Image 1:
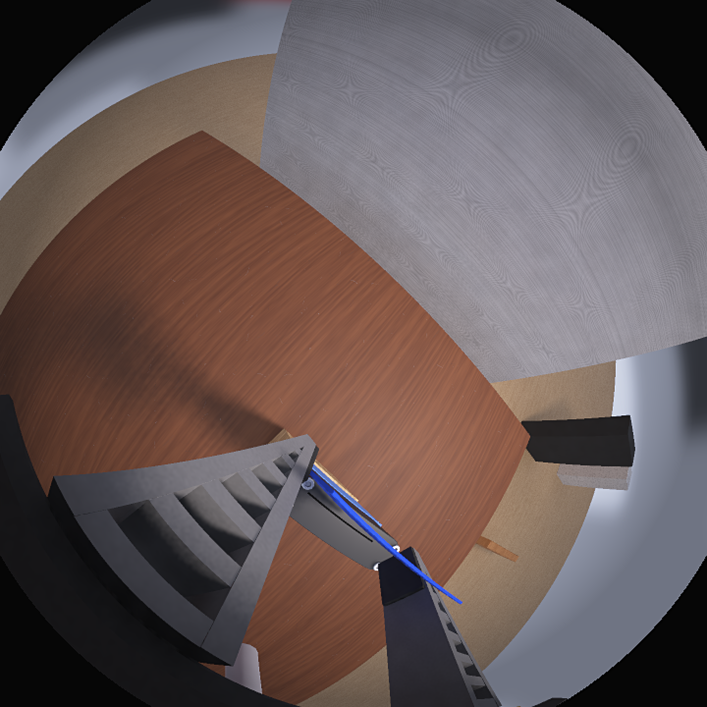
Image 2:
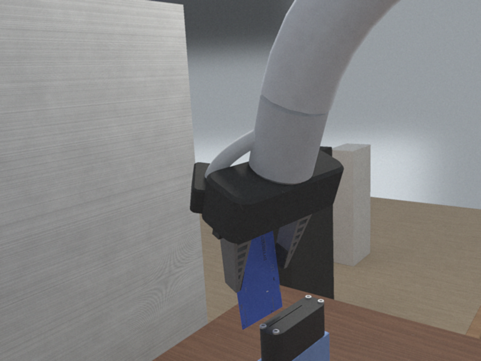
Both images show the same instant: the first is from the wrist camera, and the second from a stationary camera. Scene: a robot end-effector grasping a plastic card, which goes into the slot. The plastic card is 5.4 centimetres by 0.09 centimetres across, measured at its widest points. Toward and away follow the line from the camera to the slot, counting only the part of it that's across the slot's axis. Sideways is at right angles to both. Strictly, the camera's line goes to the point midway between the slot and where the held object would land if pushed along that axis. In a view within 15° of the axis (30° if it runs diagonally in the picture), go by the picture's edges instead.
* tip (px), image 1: (322, 487)
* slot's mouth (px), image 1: (342, 520)
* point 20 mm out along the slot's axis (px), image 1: (353, 535)
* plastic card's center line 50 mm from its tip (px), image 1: (355, 519)
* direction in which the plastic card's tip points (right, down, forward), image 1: [-0.33, 0.27, 0.90]
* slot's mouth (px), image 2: (286, 315)
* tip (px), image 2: (263, 317)
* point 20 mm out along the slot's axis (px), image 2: (285, 297)
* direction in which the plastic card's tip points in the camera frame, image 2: [0.14, 0.97, 0.21]
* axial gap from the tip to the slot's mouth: 6 mm
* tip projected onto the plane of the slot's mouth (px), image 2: (263, 323)
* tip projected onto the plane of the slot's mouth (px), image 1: (320, 484)
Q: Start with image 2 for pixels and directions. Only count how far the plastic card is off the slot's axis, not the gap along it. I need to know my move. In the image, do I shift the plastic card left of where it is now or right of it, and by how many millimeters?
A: Right of it, 23 mm
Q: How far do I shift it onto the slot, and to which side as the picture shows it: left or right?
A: 23 mm to the right
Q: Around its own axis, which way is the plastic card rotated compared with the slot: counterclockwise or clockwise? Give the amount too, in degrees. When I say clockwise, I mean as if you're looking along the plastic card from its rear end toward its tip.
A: clockwise, 6°
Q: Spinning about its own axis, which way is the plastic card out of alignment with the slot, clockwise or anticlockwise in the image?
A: It's out clockwise.
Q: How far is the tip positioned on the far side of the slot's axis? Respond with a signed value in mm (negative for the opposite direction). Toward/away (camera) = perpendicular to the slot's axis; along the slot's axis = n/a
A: -14
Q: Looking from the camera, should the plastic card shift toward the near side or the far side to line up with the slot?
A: Far side
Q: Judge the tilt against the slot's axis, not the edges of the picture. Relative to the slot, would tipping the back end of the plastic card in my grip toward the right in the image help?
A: Yes
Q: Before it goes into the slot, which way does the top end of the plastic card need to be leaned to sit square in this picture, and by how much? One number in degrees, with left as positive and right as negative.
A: -5°
